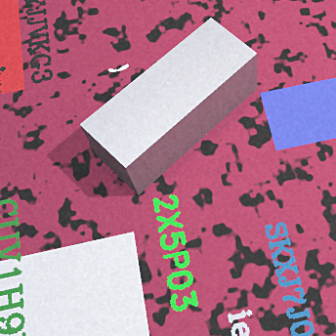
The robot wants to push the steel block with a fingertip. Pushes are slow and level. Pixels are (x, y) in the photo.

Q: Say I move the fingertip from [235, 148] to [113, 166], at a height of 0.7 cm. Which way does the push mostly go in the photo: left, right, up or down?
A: left

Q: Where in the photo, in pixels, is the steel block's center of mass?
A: [175, 105]

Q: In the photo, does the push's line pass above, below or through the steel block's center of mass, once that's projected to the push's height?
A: Below it

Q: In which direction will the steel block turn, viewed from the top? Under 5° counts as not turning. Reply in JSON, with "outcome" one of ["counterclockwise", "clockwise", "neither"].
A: {"outcome": "clockwise"}
